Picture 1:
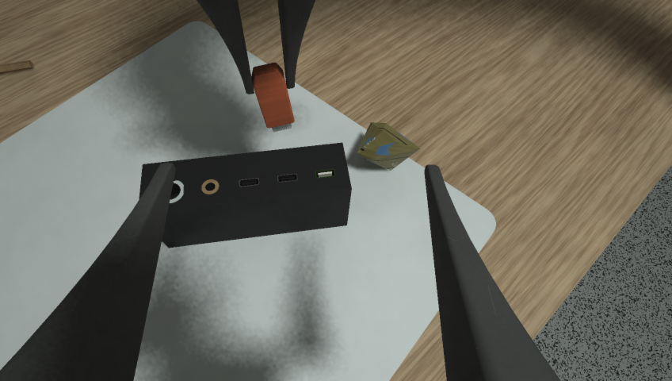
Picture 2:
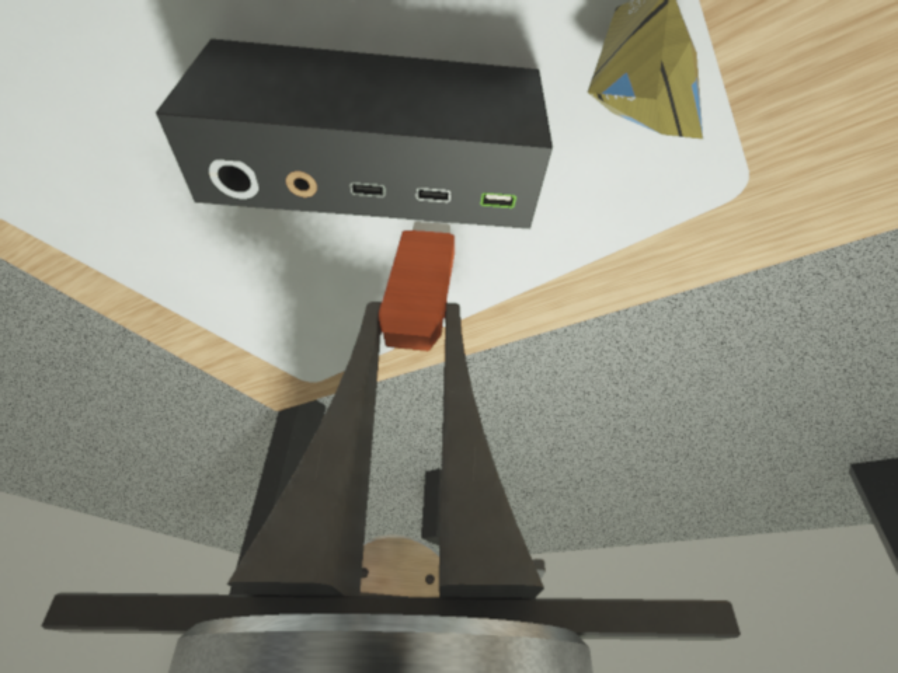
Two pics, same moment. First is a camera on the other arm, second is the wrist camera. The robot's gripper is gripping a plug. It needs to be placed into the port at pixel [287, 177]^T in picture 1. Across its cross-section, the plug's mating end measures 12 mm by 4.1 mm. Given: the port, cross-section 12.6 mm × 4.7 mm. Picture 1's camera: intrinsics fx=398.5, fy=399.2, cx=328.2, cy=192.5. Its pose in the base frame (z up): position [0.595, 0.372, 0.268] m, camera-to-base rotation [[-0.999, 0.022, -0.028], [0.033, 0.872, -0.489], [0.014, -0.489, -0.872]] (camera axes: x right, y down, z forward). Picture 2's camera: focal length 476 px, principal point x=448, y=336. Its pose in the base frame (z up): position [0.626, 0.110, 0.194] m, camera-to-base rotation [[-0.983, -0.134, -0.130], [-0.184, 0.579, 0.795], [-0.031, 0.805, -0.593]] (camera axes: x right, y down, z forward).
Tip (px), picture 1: x=282, y=127
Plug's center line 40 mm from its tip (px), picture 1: x=268, y=80
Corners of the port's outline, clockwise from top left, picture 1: x=278, y=176, x=296, y=174, x=297, y=179, x=278, y=181
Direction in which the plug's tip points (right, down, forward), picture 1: [0.08, 0.49, 0.87]
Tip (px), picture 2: x=432, y=227
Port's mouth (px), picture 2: x=433, y=195
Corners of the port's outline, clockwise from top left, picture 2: x=417, y=189, x=449, y=191, x=448, y=201, x=417, y=198
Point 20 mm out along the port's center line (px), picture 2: x=430, y=228
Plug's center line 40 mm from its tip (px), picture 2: x=411, y=319
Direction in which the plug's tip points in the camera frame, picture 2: [0.12, -0.78, 0.61]
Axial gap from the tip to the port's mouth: 35.8 mm
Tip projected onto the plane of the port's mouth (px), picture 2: x=437, y=163
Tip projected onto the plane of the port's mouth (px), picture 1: x=286, y=160
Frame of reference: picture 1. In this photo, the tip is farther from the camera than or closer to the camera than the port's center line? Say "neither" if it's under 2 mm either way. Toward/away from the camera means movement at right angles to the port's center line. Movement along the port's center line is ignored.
Farther
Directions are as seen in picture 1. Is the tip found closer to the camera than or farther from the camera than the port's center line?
Farther
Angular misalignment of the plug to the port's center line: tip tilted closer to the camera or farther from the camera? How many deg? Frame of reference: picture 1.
Closer, 1.3 deg
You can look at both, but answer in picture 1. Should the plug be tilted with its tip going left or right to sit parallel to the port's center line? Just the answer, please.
Left
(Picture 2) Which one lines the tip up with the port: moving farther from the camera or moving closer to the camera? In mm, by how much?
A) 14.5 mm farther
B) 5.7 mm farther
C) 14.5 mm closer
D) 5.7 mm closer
A
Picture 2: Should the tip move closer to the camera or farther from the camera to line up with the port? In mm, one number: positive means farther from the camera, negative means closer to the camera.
14.5
